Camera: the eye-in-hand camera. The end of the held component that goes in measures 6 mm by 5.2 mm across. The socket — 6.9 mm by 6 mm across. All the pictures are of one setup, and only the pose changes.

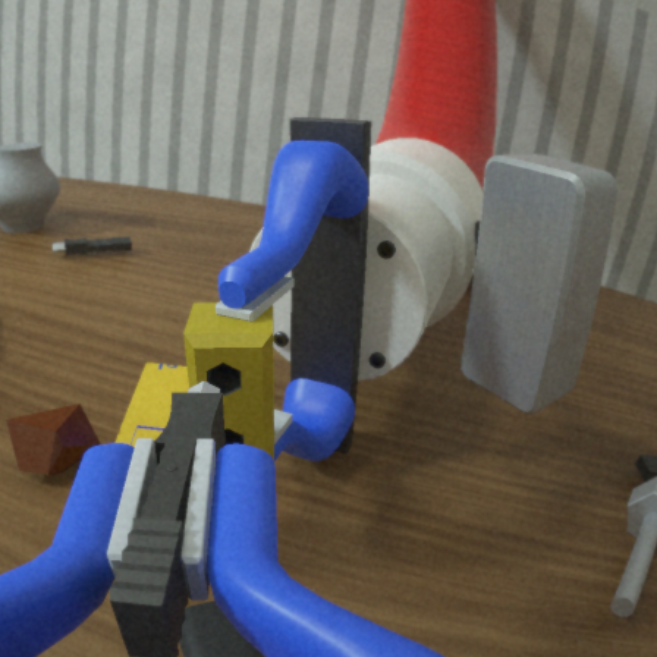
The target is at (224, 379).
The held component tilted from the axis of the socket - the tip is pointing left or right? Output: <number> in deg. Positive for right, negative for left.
2.0

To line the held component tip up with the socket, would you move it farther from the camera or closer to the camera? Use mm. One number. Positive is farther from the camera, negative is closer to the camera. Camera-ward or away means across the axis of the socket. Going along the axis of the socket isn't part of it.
3.6

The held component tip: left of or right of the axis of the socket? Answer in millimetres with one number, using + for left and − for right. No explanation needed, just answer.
2.8

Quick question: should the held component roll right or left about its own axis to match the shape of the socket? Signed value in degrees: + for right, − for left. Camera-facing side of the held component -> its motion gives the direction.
-0.7

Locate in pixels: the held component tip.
(205, 395)

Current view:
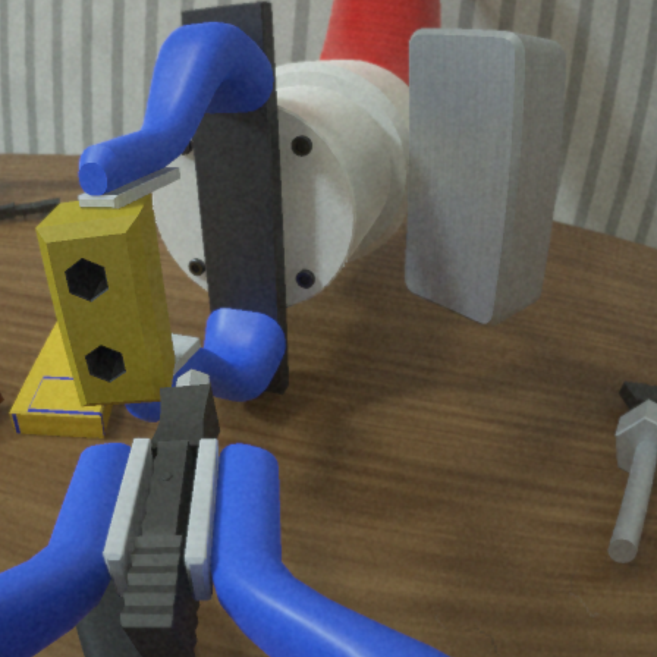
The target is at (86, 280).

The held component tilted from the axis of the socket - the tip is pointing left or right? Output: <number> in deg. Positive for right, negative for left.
1.8

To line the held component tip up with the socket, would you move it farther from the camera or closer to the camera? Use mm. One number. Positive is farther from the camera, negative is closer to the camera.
-12.0

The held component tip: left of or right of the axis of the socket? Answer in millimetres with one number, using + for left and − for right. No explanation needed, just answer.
-21.1

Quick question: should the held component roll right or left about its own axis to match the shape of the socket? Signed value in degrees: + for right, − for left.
3.0

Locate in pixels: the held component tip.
(194, 383)

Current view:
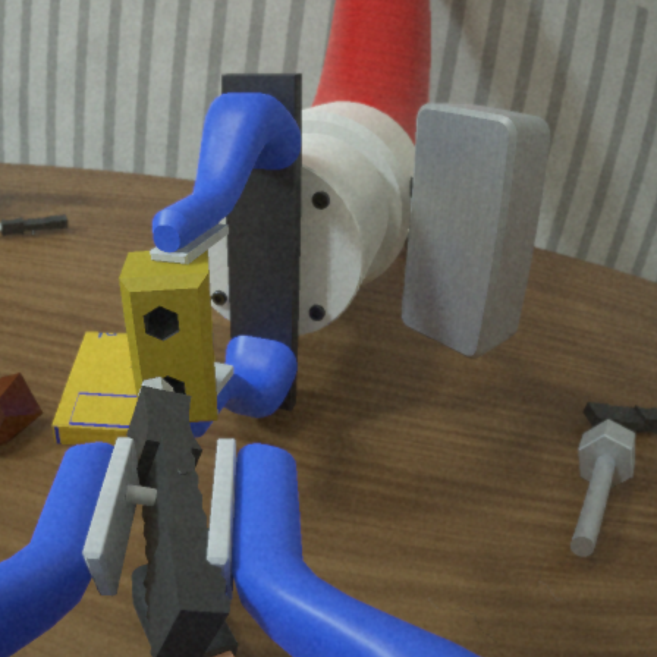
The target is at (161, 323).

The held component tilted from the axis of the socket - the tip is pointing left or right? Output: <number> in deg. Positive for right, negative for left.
-7.3

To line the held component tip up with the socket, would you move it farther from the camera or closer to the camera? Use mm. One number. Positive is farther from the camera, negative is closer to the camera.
-4.6

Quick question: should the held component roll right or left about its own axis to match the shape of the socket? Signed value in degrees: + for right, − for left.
-23.0

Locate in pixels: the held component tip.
(155, 390)

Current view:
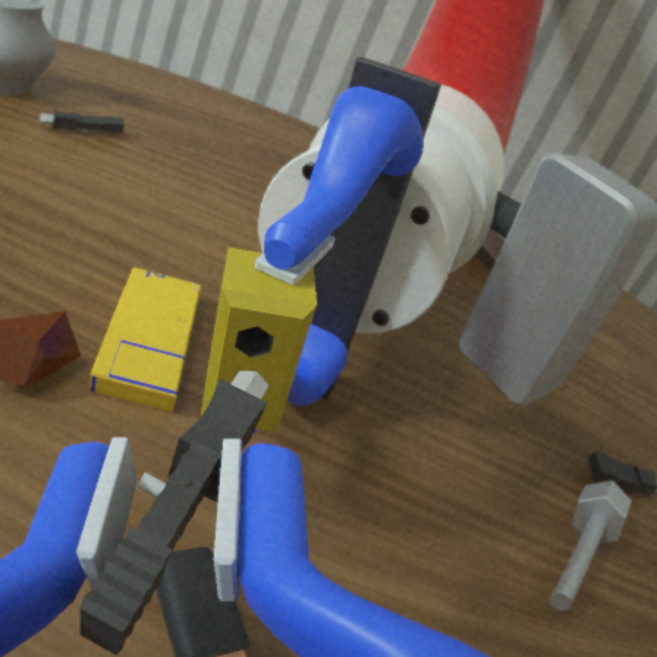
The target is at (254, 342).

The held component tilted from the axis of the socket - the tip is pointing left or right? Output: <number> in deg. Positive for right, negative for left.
18.8

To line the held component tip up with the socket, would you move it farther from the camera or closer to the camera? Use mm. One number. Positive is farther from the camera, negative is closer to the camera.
0.4

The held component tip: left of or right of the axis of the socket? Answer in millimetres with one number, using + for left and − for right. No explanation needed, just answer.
-0.1

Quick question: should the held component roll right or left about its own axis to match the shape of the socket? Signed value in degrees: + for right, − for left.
-6.4

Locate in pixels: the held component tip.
(251, 383)

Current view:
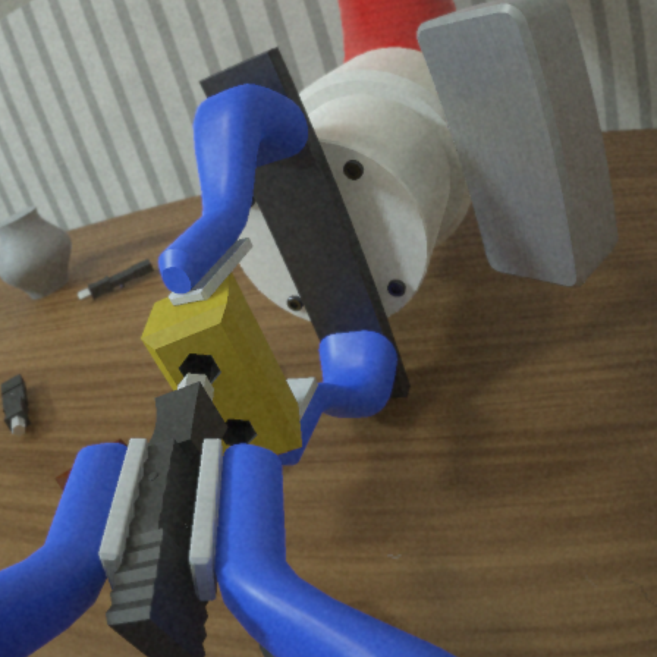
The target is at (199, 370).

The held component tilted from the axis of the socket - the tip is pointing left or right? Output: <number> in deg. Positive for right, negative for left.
-0.1

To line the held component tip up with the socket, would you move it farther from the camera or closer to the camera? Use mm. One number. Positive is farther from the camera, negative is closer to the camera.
-0.3

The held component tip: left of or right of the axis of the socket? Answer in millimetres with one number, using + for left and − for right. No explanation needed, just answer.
0.1

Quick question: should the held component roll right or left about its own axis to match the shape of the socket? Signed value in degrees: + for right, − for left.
0.0

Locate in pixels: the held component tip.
(196, 386)
